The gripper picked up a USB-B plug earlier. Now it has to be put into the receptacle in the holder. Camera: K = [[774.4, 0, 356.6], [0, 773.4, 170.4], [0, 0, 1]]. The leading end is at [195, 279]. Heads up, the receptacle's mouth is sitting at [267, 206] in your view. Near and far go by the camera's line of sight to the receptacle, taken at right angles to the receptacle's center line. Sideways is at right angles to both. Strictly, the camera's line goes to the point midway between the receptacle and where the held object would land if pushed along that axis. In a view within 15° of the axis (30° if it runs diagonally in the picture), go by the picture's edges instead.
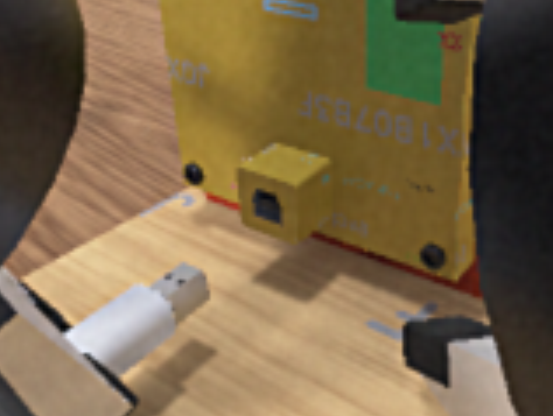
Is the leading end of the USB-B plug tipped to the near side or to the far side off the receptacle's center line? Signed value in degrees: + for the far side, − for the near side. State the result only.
0.0
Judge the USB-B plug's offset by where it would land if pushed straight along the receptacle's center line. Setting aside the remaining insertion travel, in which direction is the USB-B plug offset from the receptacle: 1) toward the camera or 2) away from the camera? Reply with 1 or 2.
2
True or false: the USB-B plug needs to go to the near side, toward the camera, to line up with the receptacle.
True
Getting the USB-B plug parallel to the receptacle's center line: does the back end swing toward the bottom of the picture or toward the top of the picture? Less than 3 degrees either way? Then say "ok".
ok
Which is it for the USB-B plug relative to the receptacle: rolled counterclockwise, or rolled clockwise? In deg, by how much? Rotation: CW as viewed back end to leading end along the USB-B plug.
Can't tell exactly from this view: somewhere between 22.0 degrees clockwise and 15.0 degrees counterclockwise. A closer look or another angle would help.
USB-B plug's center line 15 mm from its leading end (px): [144, 317]
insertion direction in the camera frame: [0.54, -0.41, 0.73]
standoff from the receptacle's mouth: 23 mm
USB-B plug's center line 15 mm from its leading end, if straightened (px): [144, 317]
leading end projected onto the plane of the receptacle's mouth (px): [263, 228]
